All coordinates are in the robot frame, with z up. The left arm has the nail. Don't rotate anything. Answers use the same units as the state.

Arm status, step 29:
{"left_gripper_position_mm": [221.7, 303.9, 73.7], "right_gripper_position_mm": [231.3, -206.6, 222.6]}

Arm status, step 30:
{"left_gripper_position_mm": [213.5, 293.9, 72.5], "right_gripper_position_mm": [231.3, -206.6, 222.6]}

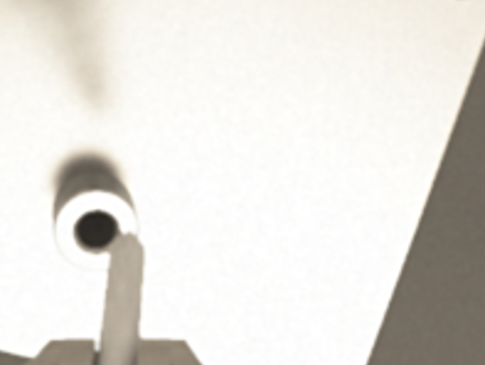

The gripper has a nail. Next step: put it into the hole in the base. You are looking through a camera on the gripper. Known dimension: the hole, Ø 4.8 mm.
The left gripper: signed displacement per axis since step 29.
[-8.2, -10.0, -1.2]
